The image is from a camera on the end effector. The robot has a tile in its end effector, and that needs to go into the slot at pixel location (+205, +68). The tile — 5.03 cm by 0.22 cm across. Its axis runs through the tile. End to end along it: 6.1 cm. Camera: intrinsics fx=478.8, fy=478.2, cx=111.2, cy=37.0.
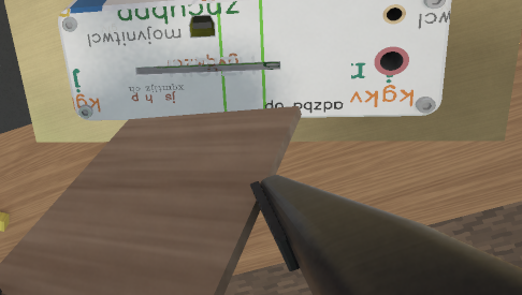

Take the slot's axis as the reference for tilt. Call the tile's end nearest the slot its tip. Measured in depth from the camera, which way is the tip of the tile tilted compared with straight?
Toward the camera
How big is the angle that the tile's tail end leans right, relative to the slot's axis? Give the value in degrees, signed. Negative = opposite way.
-20
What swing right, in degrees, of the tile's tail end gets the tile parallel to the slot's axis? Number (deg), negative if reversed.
20
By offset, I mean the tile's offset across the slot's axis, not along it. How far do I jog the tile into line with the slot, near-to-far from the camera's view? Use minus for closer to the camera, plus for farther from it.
+8.5 mm
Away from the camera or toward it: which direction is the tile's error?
Toward the camera.
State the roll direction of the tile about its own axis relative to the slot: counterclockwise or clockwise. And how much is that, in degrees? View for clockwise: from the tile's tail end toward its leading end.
Counterclockwise, 17°
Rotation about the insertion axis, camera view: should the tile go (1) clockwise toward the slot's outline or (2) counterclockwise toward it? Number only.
1
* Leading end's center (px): (204, 116)
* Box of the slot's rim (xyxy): [135, 61, 280, 75]
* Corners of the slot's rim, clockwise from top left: (135, 67), (280, 61), (280, 69), (136, 75)
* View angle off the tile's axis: 43°
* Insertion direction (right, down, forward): [0.22, -0.36, 0.91]
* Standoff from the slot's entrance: 48.2 mm
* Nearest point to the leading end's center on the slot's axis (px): (198, 143)
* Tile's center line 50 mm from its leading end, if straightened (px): (192, 268)
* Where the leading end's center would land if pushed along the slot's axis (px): (209, 47)
